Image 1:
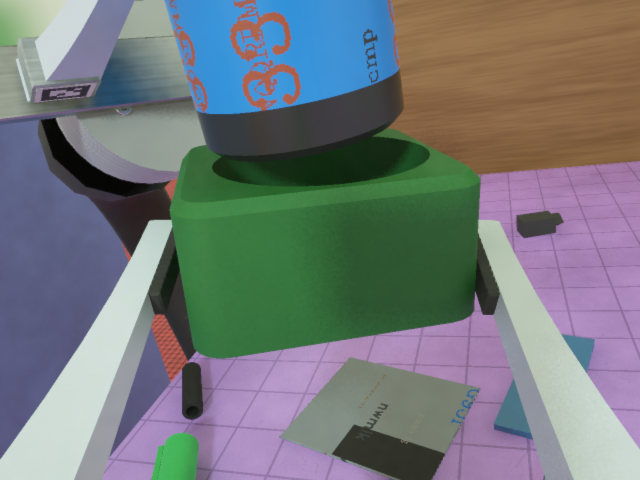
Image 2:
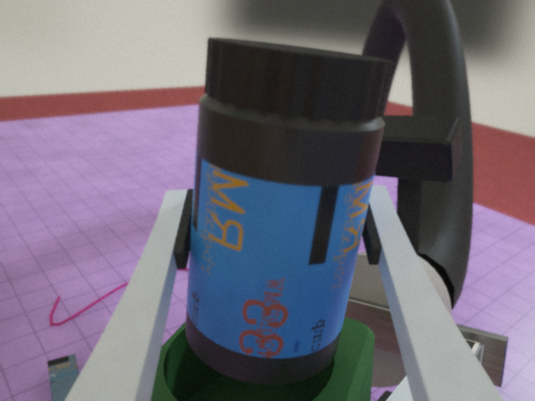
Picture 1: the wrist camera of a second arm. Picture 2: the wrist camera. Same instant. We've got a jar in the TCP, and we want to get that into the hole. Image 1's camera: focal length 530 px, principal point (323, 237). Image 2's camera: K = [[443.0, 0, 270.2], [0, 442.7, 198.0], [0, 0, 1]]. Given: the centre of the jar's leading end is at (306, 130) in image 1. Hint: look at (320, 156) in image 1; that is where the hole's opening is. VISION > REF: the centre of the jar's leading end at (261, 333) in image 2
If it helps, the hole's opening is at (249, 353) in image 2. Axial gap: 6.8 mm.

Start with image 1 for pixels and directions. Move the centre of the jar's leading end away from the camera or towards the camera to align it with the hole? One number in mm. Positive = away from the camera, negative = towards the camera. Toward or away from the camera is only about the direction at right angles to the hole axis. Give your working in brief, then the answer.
Image 1: leading end at (306, 130), hole at (320, 156)
Image 2: leading end at (261, 333), hole at (249, 353)
Let g be the gap along the axis, d the offset away from image 1's camera, and s the offset to the right in image 1
s ≈ -2.9 mm
In image 1 it looks 6.1 mm out along the axis: 0.98 g + 0.22 d = 6.1
In image 2 it looks 5.5 mm out along the axis: 0.77 g - 0.52 d + 0.38 s = 5.5
Solving: g = 6.8 mm, d = -2.6 mm
Final answer: +2.6

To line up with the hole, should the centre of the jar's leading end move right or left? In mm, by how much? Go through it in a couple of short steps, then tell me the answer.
Leading end at (306, 130), hole at (320, 156)
Gap along the axis ≈ 6.8 mm
Pushed straight in, it lands at (308, 159)
Its miss has a component of 12.6 px left
Scale that way ≈ 4.28 px/mm
Offset = 12.6 / 4.28 = 2.9 mm
Final answer: 2.9 mm right

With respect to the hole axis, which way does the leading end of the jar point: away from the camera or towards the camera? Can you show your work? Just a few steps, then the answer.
If it were straight, the jar would be seen about 80° from end-on
It's seen about 76° from end-on
Its tail end leans 80 - 76 = 4° towards the camera, so its leading end points away from the camera
Final answer: away

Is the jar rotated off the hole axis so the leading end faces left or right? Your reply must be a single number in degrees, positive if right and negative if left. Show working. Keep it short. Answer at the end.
Leading end at (306, 130)
20 mm back along its center line: (287, 37)
If it were straight, that would be at (299, 35)
The difference has a component of 11.8 px left
At about 4.72 px/mm, that's 11.8 / 4.72 = 2.5 mm
Its tail end leans asin(2.5 / 20) = 7° that way, so its leading end points right
Final answer: +7
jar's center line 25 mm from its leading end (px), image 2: (271, 259)
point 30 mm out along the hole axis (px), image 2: (244, 265)
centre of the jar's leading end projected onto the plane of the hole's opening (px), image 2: (262, 351)

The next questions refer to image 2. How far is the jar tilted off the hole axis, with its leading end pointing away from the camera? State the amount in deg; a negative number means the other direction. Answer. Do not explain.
+1
